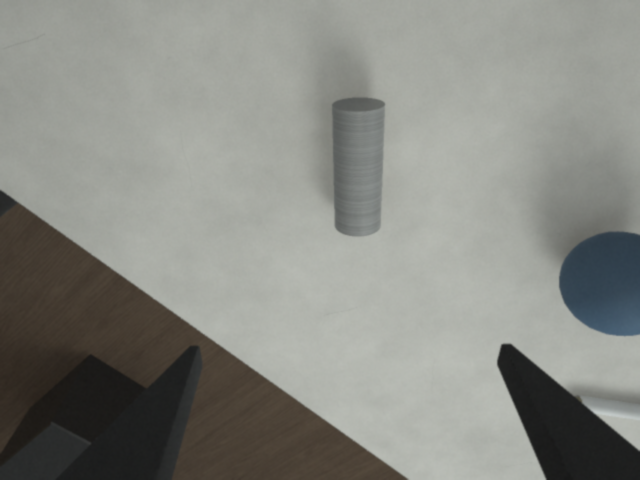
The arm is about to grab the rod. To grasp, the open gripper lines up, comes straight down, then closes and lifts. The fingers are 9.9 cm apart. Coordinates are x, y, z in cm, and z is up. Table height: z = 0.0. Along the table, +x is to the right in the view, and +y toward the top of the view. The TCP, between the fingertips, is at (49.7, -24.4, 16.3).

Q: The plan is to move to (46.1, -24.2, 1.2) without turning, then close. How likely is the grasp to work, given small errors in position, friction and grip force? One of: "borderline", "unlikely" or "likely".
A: unlikely

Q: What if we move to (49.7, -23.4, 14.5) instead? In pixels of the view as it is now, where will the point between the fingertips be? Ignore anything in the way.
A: (348, 296)

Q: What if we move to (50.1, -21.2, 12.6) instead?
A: (356, 217)

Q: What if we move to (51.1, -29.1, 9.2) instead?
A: (366, 321)
